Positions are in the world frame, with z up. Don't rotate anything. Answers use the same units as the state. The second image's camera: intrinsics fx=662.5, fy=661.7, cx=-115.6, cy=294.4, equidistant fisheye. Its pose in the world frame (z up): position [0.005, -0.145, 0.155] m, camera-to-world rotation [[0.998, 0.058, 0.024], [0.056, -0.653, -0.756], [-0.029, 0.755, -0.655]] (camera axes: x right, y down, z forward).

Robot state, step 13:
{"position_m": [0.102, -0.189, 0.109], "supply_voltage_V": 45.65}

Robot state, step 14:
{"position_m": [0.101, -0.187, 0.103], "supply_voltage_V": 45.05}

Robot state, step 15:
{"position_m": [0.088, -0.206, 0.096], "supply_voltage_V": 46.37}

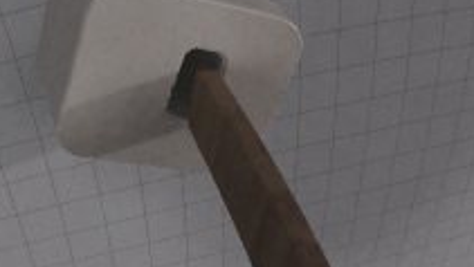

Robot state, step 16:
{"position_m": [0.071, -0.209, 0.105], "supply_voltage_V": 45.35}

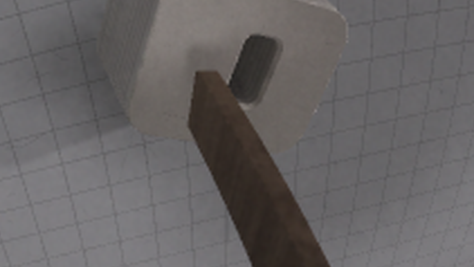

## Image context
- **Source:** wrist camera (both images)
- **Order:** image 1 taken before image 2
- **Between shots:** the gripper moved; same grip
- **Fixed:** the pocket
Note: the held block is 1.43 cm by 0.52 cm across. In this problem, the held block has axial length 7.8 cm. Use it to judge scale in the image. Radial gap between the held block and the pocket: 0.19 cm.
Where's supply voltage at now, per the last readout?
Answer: 45.35 V

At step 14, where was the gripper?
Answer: [0.101, -0.187, 0.103]
